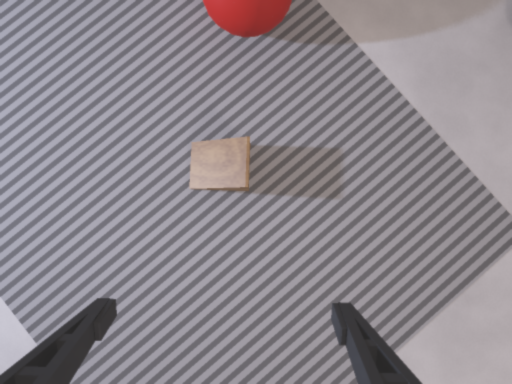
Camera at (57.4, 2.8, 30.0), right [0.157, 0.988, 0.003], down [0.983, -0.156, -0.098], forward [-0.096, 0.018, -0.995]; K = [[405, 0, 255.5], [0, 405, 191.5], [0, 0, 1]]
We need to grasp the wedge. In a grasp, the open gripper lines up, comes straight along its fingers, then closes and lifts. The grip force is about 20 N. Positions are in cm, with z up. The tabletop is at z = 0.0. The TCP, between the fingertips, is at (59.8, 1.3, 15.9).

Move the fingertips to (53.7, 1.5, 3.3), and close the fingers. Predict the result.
The fingers miss it, and close on air.

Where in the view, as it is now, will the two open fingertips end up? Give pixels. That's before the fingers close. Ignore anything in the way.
(172, 178) and (282, 180)
